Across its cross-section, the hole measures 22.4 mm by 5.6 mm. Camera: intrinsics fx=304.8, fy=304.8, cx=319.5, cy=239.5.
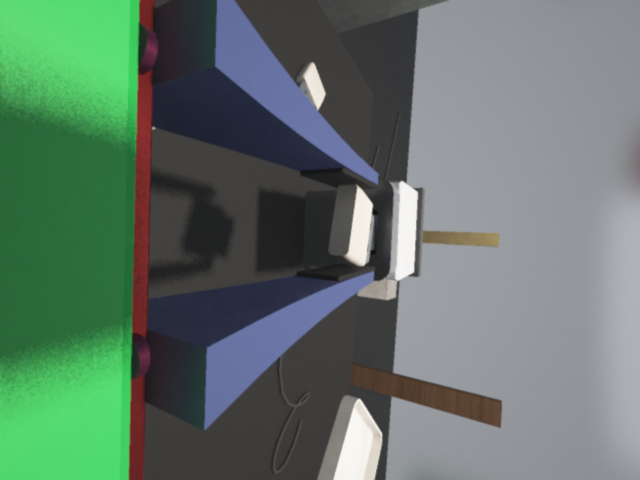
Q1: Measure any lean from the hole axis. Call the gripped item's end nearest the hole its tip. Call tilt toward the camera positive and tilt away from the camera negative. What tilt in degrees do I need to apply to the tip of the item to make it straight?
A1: +2°
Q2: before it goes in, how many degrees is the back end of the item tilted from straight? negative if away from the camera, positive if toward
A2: +2°
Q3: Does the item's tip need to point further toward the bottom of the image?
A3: No
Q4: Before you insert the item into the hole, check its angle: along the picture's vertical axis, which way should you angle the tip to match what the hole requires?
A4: Up
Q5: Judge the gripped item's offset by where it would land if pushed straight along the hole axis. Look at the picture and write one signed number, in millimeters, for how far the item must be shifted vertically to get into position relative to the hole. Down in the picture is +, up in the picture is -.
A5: -3.1 mm
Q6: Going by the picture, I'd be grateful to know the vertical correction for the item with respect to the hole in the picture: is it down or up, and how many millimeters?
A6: Up, 3.1 mm
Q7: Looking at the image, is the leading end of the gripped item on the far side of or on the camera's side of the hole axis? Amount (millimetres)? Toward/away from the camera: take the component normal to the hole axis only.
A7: Camera's side, 4.2 mm
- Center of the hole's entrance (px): [371, 232]
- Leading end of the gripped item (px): [365, 238]
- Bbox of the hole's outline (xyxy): [365, 209, 378, 254]
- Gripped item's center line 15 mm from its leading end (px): [355, 229]
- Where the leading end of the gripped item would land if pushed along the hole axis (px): [380, 238]
